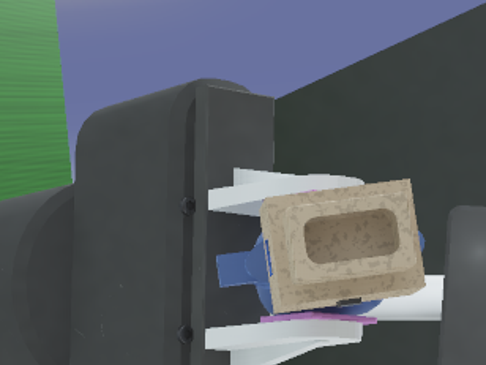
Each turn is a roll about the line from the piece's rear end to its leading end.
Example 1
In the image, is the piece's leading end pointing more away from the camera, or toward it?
Toward

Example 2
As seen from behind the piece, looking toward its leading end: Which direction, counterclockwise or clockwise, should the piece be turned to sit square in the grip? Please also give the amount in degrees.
Counterclockwise, 9°
